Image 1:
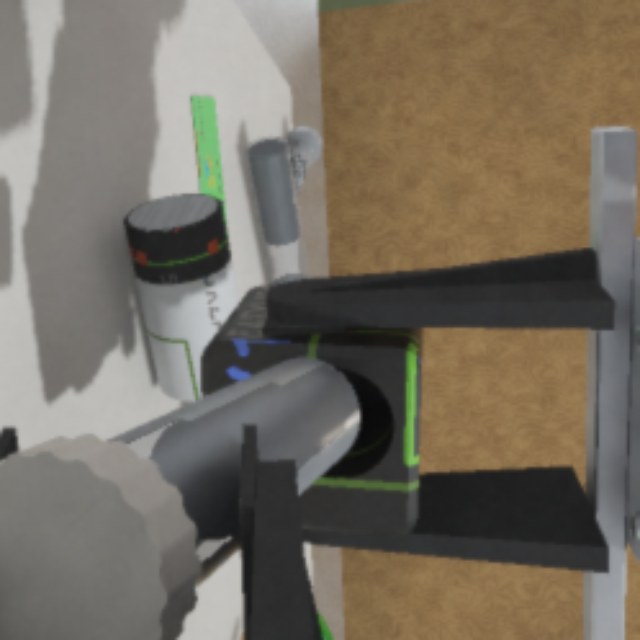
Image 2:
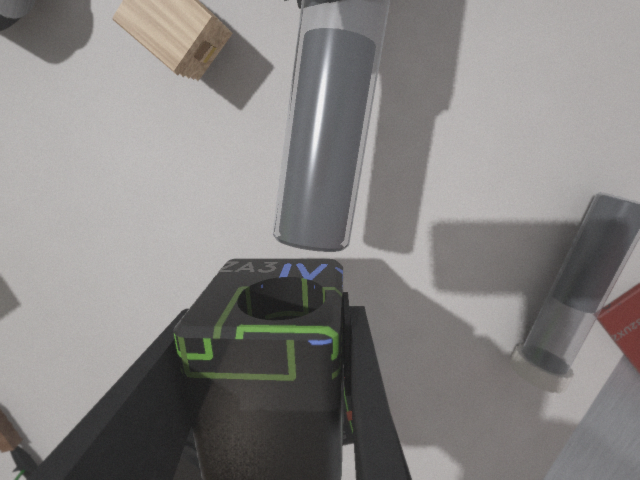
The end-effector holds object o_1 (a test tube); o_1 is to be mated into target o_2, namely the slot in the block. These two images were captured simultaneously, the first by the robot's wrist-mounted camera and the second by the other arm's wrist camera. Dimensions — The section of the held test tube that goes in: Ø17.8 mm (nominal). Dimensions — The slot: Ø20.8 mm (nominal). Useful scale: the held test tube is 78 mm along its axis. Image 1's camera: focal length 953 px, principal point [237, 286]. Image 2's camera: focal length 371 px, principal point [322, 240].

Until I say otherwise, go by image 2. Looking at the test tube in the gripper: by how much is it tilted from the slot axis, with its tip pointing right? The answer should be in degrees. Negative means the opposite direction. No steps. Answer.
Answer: -11
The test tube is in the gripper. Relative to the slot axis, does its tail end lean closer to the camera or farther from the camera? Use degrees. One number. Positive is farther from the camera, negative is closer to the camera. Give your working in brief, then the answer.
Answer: If it were straight, the test tube would be seen about 70° from end-on
It's seen about 78° from end-on
Its tail end leans 78 - 70 = 8° farther from the camera, so its tip points closer to the camera
Answer: +8
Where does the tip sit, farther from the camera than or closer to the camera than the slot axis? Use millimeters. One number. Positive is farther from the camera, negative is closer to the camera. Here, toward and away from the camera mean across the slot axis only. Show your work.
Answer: Image 2: tip at [310, 242], slot at [282, 296]
Image 1: tip at [307, 411], slot at [334, 424]
Let g be the gap along the axis, d the offset away from image 2's camera, and s the offset to the right in image 2
s ≈ 7.2 mm
In image 2 it looks 11.6 mm out along the axis: 0.88 g + 0.47 d - 0.02 s = 11.6
In image 1 it looks -4.7 mm across the axis (right is positive): -0.93 d - 0.37 s = -4.7
Solving: g = 12.2 mm, d = 2.2 mm
Answer: +2.2
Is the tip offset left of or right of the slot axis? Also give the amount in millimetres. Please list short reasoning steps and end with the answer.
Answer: Tip at [310, 242], slot at [282, 296]
Gap along the axis ≈ 12.2 mm
Pushed straight in, it lands at [312, 289]
Its miss has a component of 30.5 px right
Scale that way ≈ 4.21 px/mm
Offset = 30.5 / 4.21 = 7.2 mm
Answer: 7.2 mm right
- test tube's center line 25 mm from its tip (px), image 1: [255, 445]
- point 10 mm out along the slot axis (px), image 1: [329, 446]
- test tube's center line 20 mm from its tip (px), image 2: [323, 154]
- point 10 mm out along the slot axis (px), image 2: [279, 256]
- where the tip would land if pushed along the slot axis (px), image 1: [315, 386]
